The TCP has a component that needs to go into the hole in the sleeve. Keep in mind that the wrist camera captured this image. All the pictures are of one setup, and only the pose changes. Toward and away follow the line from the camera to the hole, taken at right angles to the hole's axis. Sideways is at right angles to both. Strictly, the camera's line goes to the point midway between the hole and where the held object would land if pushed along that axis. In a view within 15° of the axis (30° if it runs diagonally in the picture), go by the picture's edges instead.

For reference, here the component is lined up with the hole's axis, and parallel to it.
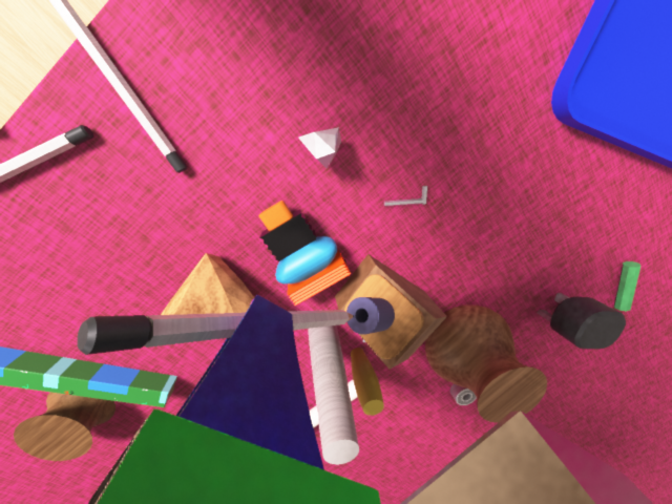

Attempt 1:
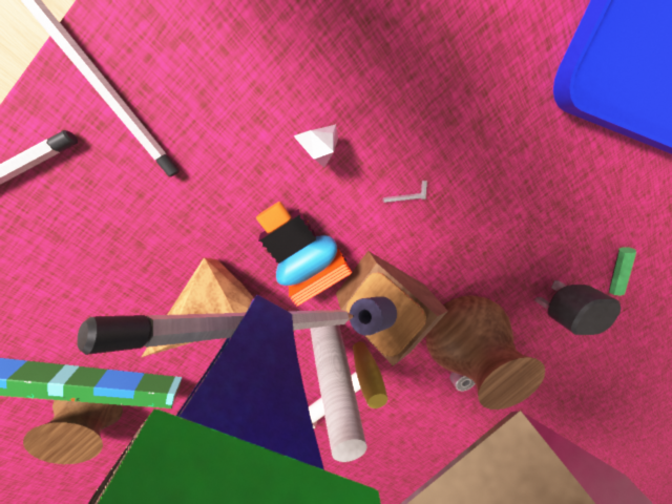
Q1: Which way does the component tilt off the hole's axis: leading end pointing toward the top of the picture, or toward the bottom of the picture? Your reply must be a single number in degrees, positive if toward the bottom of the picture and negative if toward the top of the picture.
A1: 4.0
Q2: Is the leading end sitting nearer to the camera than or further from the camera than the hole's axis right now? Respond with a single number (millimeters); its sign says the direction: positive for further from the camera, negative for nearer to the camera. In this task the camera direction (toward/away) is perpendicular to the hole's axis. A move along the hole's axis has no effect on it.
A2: 1.1

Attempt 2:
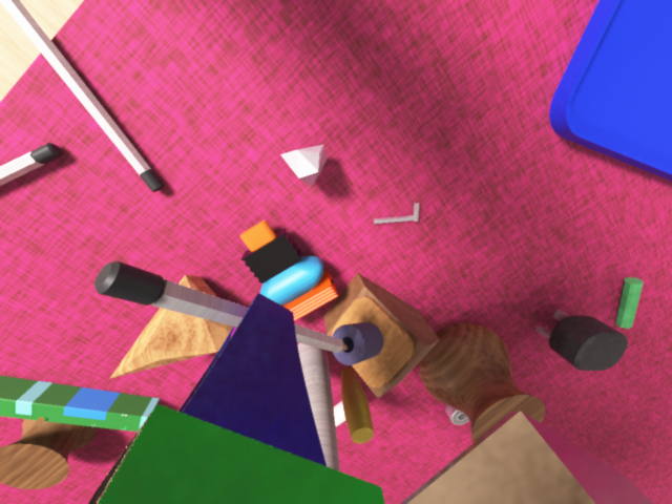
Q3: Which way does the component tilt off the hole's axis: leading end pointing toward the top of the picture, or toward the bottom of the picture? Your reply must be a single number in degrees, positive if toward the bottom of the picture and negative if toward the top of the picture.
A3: 13.6
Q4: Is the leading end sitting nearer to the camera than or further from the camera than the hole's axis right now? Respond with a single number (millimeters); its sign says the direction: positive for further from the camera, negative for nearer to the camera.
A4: -1.2

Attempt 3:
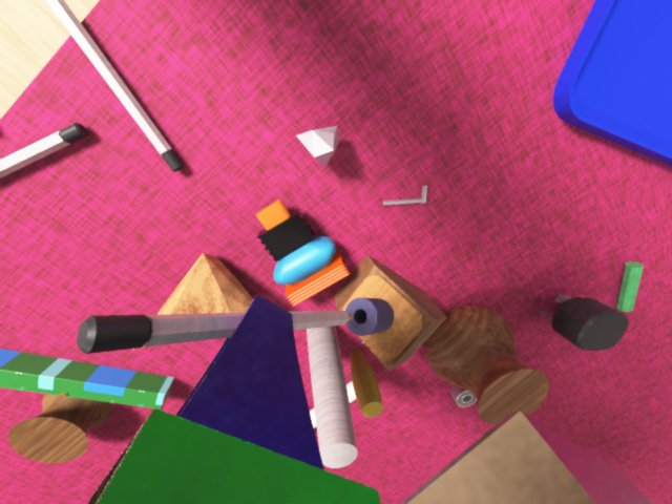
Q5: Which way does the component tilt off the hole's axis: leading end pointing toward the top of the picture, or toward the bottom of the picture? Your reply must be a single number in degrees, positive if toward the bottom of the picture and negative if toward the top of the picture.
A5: 0.1
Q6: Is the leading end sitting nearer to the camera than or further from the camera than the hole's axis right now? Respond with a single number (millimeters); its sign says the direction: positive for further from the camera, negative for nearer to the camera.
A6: 0.2

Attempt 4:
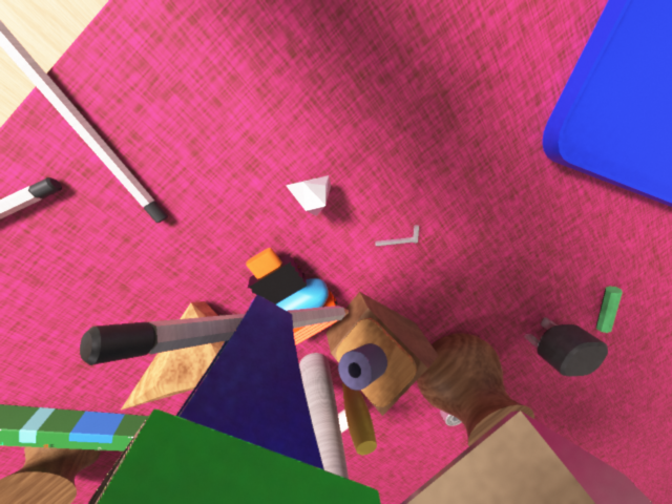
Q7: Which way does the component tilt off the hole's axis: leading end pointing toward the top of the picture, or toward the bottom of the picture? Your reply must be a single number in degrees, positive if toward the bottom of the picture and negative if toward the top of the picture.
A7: 0.1

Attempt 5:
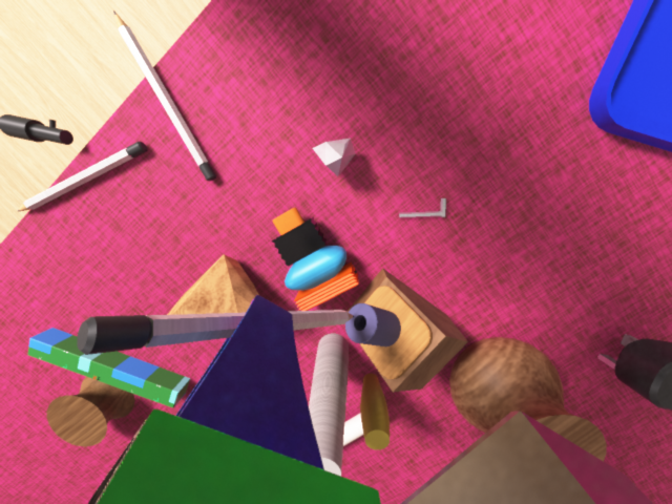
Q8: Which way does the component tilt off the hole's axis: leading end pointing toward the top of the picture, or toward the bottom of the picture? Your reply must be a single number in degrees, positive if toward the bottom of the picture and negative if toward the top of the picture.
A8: -8.3
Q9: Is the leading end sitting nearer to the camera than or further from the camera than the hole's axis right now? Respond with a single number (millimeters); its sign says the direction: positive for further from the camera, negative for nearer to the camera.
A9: 4.0

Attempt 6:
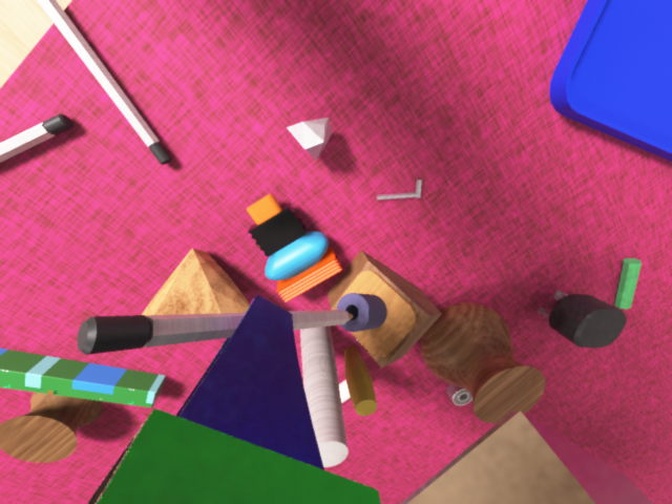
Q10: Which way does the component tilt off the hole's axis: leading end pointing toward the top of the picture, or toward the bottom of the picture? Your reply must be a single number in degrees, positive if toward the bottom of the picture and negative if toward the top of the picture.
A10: 0.0
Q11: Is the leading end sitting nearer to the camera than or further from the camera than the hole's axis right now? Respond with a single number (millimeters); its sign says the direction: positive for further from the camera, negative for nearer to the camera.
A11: -1.6

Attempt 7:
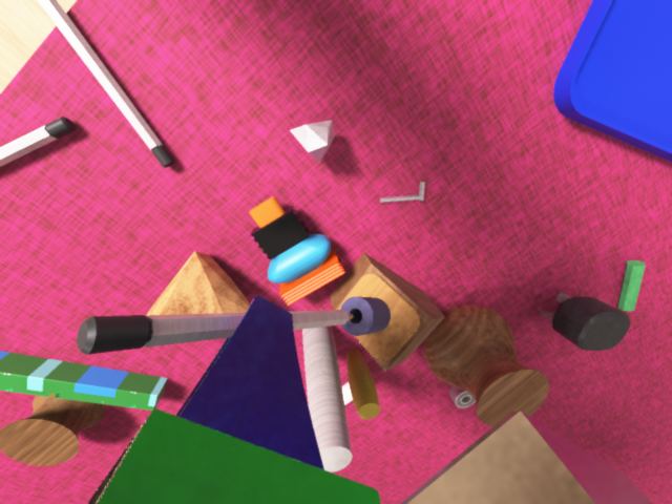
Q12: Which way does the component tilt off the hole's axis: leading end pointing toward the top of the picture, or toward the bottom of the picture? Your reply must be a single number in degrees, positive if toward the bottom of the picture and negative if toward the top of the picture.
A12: 0.0
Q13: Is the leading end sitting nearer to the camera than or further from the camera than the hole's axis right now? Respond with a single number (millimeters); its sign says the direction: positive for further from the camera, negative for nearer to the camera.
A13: 0.0
